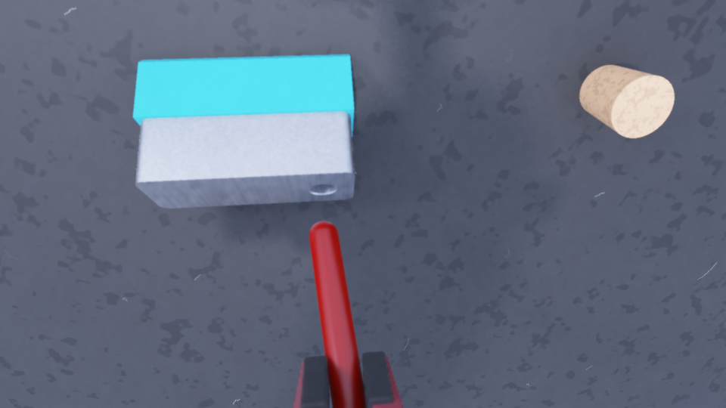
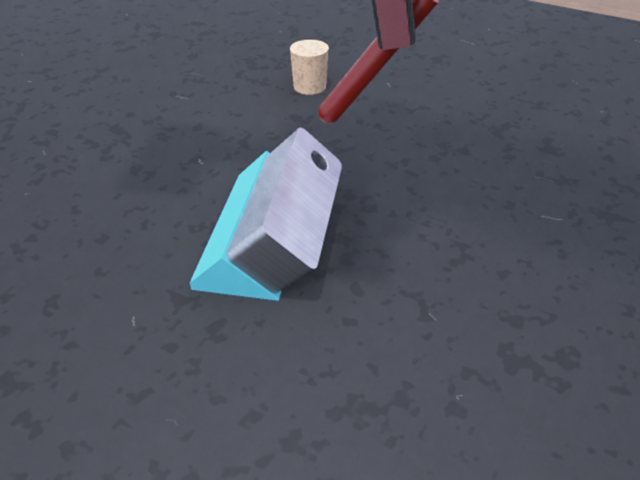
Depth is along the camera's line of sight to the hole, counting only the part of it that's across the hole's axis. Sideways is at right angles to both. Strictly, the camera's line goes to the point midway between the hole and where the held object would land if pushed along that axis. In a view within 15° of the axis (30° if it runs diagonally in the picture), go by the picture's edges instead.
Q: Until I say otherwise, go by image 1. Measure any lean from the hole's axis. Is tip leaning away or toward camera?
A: away
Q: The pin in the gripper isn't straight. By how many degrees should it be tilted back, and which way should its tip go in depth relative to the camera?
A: 7°, tip toward the camera
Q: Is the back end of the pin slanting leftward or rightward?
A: It slants rightward.
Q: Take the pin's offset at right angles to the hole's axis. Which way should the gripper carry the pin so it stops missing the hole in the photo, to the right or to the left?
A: It should carry it to the right.
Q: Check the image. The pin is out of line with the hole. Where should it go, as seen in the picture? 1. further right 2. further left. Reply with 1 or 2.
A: 1
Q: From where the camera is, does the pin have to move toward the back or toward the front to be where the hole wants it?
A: back
